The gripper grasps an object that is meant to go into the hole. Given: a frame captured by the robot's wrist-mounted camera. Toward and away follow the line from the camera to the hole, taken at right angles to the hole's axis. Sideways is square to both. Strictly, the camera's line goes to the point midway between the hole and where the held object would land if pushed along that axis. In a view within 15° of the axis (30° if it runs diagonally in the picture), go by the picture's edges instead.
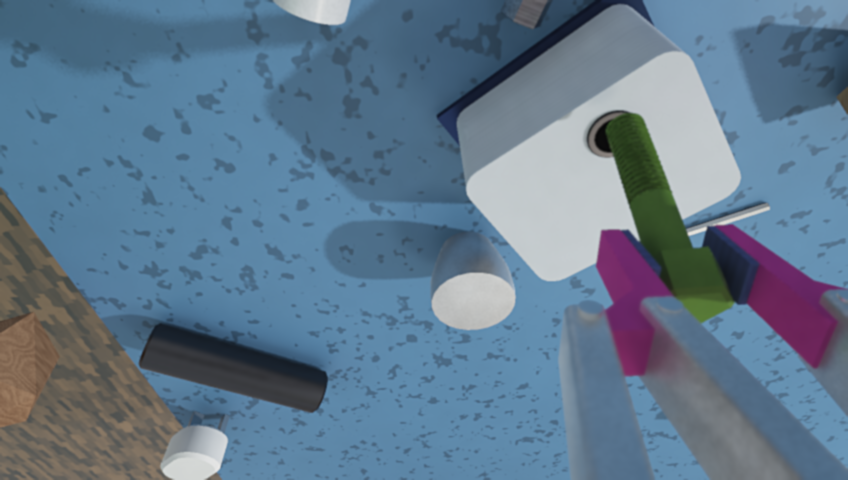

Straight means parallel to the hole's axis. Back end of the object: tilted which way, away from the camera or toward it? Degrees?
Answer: Away from the camera, 10°
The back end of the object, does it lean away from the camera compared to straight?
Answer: Yes
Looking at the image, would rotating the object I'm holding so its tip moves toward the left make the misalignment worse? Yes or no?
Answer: No
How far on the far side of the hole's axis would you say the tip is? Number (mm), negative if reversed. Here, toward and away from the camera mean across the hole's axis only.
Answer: -9
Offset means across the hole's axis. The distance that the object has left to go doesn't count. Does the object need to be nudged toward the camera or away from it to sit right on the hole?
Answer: Away from it
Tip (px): (624, 126)
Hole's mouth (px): (614, 135)
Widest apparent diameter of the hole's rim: 42 px
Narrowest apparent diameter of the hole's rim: 32 px
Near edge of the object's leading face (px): (617, 115)
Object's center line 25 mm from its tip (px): (645, 185)
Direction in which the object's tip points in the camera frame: [0.00, -0.81, 0.58]
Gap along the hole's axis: 11 mm
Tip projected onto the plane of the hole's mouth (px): (613, 110)
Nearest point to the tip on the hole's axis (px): (624, 152)
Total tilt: 14 deg
